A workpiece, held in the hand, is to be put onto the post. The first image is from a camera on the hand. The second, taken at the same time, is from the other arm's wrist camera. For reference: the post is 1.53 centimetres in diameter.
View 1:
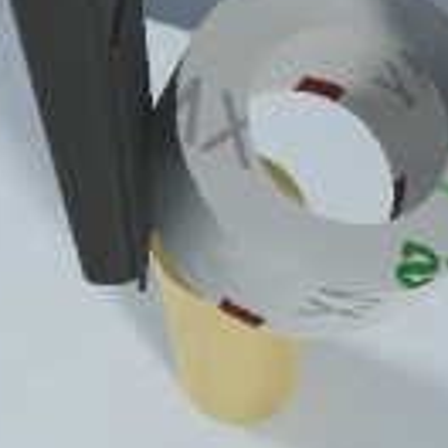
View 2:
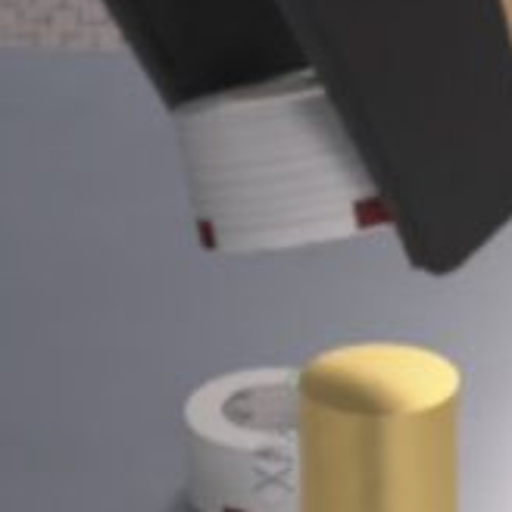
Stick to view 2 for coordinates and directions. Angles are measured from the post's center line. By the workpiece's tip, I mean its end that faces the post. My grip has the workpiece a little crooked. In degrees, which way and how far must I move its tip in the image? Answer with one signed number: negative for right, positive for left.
11°
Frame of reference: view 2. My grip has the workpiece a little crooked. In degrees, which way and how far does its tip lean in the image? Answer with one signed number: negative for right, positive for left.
-11°
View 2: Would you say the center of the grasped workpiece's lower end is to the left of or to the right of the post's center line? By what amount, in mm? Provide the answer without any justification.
3 mm left
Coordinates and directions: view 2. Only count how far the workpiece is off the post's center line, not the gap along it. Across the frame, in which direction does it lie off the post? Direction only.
left
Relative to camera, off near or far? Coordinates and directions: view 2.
Far
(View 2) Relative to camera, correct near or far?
Near
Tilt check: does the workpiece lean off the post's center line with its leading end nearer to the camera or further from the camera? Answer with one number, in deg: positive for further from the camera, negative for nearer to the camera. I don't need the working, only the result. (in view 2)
-12
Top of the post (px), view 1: [228, 224]
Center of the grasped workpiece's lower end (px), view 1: [300, 181]
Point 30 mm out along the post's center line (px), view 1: [219, 96]
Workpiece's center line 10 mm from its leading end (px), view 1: [338, 137]
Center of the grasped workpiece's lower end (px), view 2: [341, 214]
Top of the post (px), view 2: [377, 378]
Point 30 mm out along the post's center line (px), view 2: [375, 78]
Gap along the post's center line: 14 mm
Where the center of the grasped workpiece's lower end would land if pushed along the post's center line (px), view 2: [343, 353]
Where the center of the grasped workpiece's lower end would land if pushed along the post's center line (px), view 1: [298, 235]
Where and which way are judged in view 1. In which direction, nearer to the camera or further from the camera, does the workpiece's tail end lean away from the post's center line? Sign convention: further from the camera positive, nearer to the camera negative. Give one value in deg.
0
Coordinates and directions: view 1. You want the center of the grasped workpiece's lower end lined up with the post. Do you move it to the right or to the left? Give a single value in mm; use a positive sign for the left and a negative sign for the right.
7
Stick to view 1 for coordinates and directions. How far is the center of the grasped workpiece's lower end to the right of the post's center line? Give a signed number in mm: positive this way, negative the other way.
7
